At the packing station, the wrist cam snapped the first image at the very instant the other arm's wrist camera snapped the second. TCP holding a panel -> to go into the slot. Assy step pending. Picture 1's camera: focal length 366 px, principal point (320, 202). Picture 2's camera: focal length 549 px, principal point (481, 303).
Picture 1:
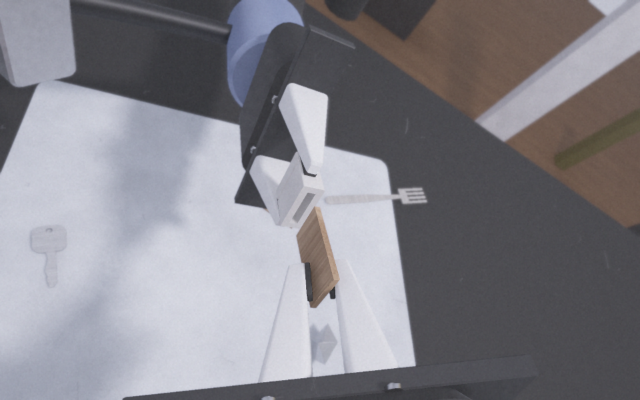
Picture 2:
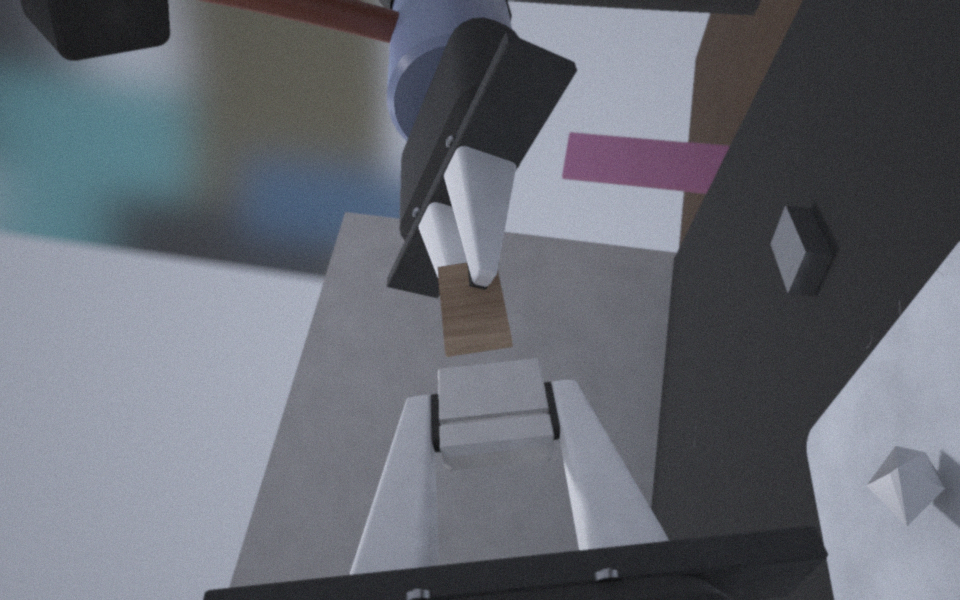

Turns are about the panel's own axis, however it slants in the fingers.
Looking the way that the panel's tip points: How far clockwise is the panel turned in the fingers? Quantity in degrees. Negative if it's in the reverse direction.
30
